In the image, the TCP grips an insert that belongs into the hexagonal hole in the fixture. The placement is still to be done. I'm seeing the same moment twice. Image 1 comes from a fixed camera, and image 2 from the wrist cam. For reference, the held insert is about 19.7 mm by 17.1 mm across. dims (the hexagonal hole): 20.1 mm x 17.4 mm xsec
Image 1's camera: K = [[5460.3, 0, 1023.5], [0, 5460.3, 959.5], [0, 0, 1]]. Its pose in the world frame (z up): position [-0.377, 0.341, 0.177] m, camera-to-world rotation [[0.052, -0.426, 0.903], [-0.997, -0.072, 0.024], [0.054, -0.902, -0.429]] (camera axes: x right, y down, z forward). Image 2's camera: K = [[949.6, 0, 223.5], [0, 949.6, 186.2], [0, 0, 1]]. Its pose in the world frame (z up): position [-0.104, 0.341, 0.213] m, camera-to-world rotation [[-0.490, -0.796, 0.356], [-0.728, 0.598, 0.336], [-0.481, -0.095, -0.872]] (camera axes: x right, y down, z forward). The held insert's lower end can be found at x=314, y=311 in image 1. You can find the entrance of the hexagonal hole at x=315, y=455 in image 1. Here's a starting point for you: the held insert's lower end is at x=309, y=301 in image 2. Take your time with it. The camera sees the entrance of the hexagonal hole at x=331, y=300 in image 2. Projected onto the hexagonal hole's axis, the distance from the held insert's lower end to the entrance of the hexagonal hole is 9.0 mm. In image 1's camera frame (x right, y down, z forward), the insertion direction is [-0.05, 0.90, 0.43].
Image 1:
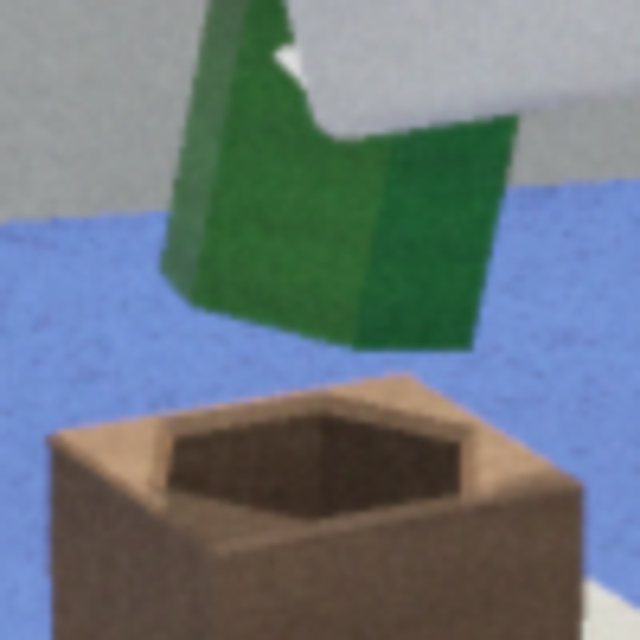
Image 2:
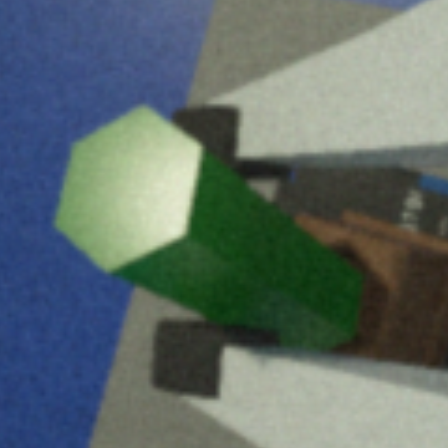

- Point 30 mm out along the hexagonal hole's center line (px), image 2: x=251, y=302
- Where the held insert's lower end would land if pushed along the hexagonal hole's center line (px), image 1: x=314, y=454
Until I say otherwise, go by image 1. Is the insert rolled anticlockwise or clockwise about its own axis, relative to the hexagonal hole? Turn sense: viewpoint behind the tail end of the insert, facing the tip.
Anticlockwise
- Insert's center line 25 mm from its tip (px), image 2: x=246, y=261
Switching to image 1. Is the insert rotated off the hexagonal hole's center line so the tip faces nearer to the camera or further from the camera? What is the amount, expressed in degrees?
8° nearer
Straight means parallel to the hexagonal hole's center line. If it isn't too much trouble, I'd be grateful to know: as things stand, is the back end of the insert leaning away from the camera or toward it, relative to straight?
Away
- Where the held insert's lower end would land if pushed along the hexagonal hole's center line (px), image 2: x=330, y=300
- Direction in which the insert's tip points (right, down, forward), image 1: [-0.22, 0.94, 0.27]
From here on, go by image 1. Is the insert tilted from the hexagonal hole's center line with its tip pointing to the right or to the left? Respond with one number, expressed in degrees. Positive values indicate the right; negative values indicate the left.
-11
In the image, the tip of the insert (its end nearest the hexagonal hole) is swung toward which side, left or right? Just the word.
left
